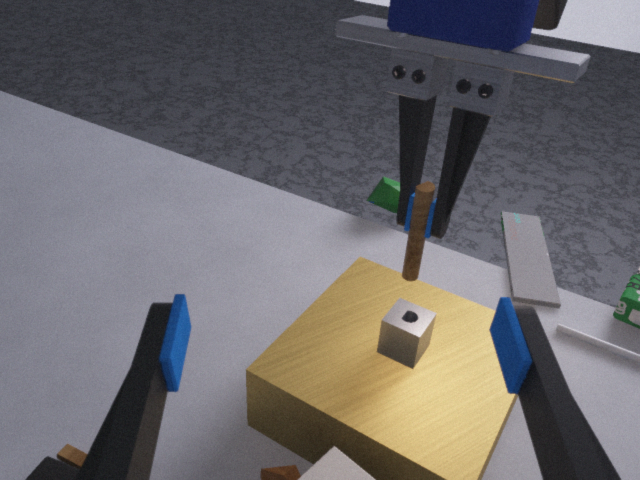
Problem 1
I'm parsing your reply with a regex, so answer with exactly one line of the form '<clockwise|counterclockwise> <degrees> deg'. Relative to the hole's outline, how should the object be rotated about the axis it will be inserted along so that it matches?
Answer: counterclockwise 23 deg

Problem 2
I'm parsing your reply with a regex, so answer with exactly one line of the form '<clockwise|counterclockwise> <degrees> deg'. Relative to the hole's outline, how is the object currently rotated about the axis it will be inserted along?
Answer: clockwise 23 deg

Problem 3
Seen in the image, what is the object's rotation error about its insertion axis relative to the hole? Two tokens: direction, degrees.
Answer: clockwise 23

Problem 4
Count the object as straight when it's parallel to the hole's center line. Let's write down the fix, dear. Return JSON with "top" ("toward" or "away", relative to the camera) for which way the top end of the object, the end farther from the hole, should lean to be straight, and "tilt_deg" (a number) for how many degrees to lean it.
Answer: {"top": "away", "tilt_deg": 7}

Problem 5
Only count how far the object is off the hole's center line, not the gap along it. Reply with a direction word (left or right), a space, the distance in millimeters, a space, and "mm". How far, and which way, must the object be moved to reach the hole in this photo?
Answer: right 3.2 mm

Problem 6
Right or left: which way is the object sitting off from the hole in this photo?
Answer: left
